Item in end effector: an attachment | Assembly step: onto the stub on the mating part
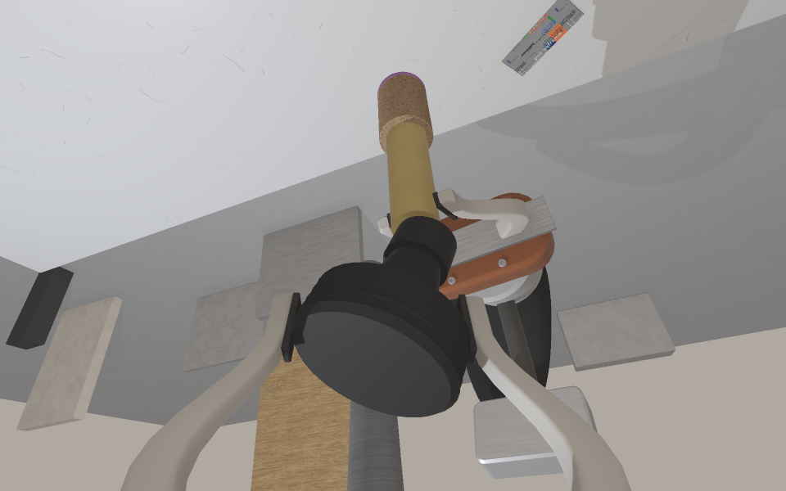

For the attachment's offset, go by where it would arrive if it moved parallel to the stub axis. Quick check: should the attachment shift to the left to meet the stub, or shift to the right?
It should shift to the left.

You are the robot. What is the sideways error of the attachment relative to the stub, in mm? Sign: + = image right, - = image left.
+4 mm

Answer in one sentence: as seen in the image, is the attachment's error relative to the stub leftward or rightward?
Its error is rightward.

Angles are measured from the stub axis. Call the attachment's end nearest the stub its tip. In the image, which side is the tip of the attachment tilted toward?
Right

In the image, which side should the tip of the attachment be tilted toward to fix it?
Left

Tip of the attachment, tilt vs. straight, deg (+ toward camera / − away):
-12.6°

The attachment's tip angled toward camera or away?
away

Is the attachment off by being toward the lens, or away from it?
Toward the lens, 2 mm.
